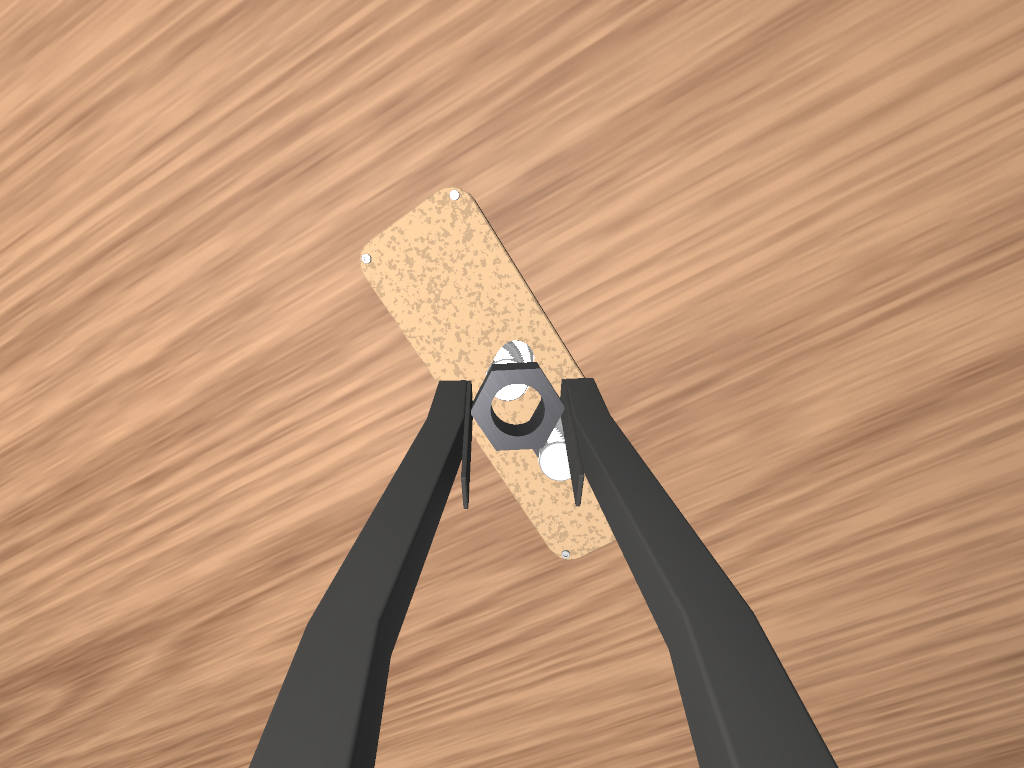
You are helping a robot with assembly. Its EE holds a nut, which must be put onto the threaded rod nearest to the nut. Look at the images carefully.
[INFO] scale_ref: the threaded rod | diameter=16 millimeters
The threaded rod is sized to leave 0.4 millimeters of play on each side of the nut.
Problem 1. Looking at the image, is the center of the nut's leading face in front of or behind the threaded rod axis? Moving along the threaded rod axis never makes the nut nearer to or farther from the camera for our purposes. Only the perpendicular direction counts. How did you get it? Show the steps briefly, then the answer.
Leading end at (516, 400), threaded rod at (506, 380)
Gap along the axis ≈ 8.7 mm
Pushed straight on, it lands at (518, 393)
Its miss has a component of 8.7 px away from the viewer
Scale that way ≈ 2.74 px/mm
Offset = 8.7 / 2.74 = 3.2 mm
Final answer: behind
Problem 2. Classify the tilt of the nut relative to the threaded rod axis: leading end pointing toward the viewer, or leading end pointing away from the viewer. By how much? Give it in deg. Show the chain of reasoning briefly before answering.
Leading end at (516, 400)
10 mm back along its center line: (517, 407)
If it were straight, that would be at (513, 408)
The difference has a component of 2.4 px toward the viewer
At about 3.01 px/mm, that's 2.4 / 3.01 = 0.8 mm
Its rear end leans asin(0.8 / 10) = 5° that way, so its leading end points away from the viewer
Final answer: away, 5 degrees
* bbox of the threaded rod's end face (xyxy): [486, 360, 527, 400]
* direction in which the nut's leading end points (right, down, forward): [-0.02, -0.21, 0.98]
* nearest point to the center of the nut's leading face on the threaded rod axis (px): (504, 386)
